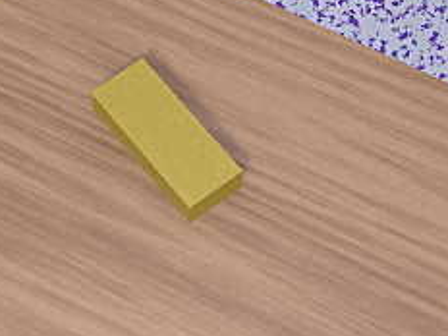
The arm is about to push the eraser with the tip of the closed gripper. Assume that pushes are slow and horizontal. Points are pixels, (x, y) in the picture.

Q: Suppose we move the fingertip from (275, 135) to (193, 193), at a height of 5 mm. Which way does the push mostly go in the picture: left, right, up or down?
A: left

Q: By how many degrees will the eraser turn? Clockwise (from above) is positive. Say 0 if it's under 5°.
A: 35
